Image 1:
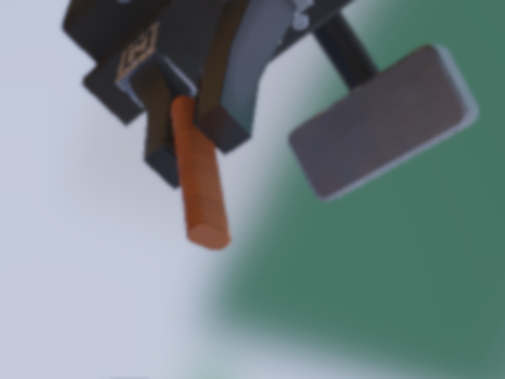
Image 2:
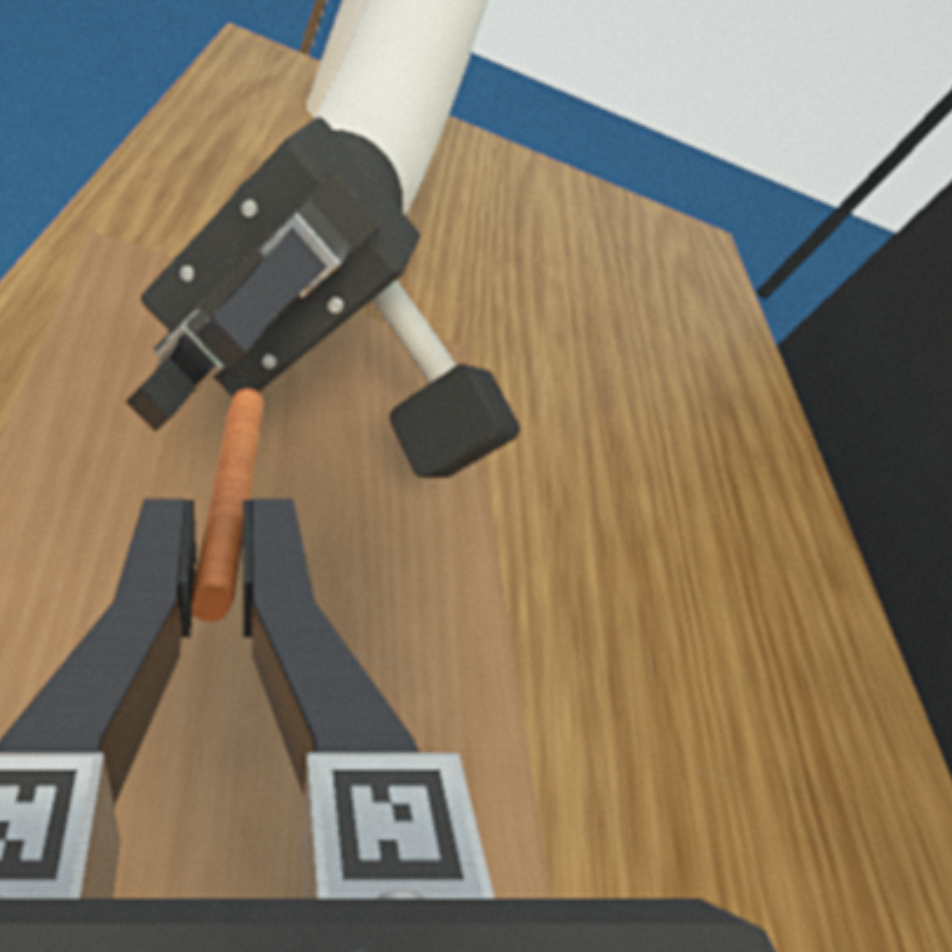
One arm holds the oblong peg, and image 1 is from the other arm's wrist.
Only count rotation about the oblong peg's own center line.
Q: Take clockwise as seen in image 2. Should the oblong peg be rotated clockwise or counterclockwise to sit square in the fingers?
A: counterclockwise
